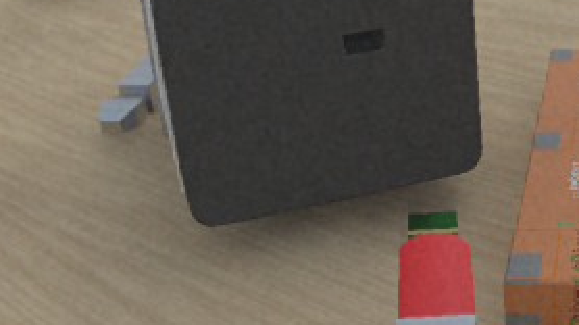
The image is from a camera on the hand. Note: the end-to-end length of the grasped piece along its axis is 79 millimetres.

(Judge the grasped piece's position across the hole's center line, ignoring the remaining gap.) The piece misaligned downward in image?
Yes
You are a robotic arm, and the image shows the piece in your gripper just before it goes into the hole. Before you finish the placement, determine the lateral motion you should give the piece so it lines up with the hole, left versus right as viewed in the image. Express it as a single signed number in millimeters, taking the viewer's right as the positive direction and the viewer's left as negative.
+2.4 mm
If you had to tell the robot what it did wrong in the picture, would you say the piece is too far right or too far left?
I'd say it's too far left.
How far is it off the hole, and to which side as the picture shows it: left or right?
2.4 mm to the left
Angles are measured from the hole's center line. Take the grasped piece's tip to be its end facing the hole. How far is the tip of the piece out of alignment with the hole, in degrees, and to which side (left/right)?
17 degrees, right
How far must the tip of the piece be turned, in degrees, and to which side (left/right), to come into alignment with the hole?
17 degrees, left
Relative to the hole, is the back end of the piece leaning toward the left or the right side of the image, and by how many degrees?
Toward the left side, 17 degrees
